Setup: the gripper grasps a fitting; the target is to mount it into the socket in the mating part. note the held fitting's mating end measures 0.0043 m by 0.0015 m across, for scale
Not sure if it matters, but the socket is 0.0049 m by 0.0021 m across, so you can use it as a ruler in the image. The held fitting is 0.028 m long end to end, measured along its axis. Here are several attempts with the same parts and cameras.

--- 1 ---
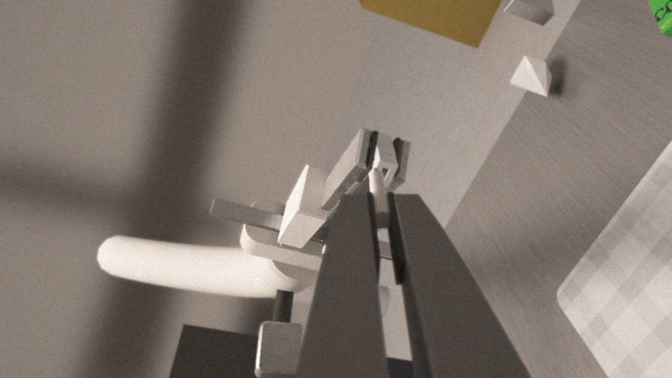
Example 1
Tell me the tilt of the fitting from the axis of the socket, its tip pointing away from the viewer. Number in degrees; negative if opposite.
0
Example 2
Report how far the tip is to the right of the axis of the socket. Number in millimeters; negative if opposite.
-2.9
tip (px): [375, 171]
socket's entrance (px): [383, 174]
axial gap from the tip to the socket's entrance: 1.0 mm

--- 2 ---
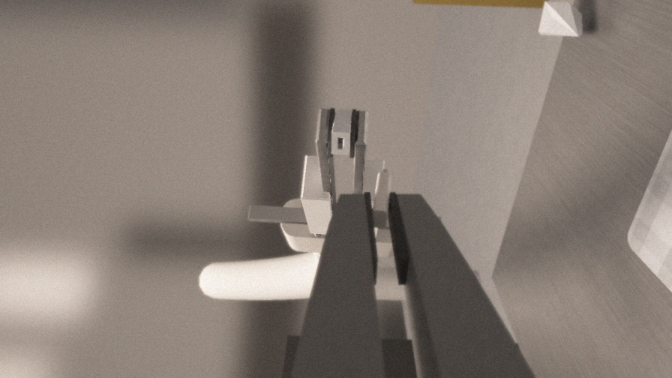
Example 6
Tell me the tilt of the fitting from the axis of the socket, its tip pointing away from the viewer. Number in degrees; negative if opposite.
1
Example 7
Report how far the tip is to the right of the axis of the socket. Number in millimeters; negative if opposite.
17.4
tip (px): [385, 172]
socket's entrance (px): [340, 143]
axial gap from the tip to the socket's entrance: 22.1 mm
